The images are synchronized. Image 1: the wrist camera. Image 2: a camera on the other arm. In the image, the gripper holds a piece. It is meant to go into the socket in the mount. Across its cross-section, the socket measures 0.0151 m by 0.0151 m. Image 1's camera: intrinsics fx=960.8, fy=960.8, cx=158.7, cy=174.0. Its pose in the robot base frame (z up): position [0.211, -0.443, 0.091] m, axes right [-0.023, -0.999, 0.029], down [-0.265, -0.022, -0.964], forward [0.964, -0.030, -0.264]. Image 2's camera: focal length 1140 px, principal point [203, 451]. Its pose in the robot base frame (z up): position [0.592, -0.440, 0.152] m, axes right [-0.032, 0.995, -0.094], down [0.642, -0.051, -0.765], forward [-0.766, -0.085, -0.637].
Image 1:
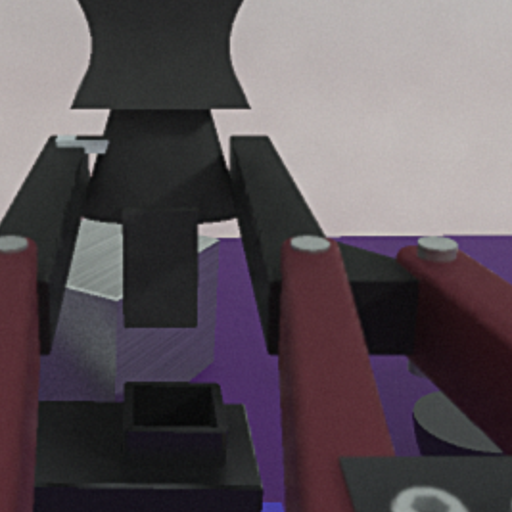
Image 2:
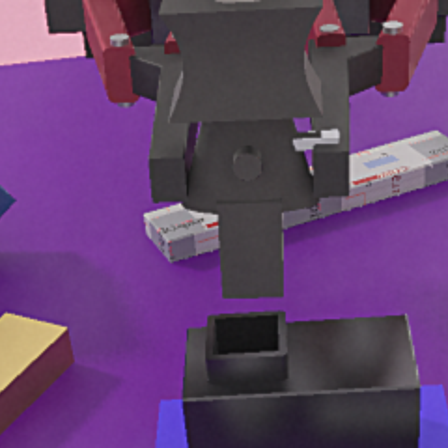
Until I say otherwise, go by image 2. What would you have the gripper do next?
Shift the piece 2.7 mm left and 4.8 mm away from the camera. Then push it straight in.
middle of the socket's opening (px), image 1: [173, 405]
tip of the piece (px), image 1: [160, 313]
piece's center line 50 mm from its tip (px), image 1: [160, 45]
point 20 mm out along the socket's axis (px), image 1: [177, 305]
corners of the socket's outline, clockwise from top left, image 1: [133, 385], [211, 386], [217, 427], [133, 426]
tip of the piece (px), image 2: [253, 283]
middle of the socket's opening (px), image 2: [246, 334]
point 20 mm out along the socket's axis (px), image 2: [239, 259]
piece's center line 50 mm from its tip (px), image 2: [244, 56]
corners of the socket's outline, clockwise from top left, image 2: [214, 318], [277, 314], [279, 351], [212, 355]
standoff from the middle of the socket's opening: 16.4 mm
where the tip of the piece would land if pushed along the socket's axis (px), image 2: [258, 345]
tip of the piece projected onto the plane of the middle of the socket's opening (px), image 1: [157, 393]
